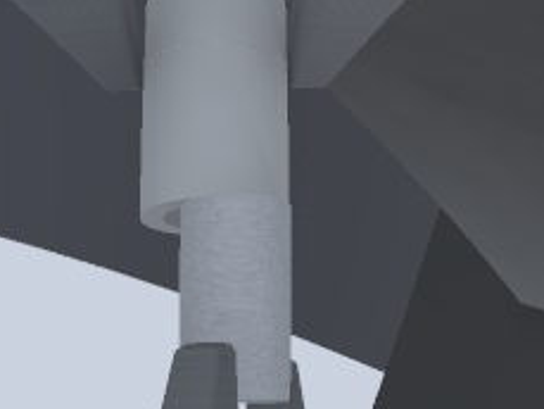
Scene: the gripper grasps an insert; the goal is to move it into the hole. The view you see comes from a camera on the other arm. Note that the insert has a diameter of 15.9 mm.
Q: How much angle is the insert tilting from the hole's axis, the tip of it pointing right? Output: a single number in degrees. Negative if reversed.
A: 0
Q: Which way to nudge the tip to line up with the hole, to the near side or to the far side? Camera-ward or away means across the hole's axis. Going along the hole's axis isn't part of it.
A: Far side
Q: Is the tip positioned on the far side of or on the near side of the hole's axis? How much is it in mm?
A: 9.4 mm to the near side
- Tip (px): [235, 206]
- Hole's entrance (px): [214, 218]
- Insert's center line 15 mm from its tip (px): [235, 306]
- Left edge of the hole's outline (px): [163, 219]
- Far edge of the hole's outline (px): [215, 231]
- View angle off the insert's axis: 76 deg
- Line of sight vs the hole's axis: 74 deg
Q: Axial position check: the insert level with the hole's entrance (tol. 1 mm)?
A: Yes
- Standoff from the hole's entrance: 0.8 mm
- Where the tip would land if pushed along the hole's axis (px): [235, 201]
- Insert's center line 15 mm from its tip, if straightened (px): [235, 306]
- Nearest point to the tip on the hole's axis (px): [214, 223]
